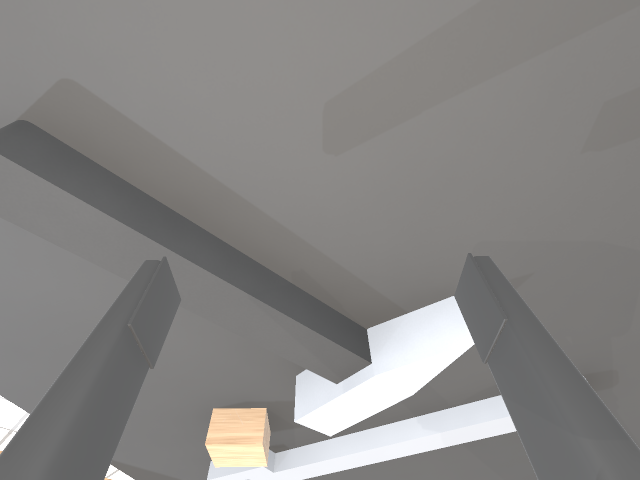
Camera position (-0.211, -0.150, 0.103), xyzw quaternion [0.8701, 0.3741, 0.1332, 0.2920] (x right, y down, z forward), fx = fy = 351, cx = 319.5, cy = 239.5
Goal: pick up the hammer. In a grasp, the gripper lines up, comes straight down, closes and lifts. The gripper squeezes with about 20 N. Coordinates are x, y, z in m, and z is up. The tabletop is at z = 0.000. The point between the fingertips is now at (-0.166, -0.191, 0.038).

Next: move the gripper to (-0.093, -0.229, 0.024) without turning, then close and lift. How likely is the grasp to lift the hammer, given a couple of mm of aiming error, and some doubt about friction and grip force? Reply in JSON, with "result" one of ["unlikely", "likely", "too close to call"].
{"result": "too close to call"}

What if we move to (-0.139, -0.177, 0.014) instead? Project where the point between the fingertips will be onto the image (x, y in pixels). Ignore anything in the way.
(405, 247)

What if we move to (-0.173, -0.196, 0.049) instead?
(281, 305)
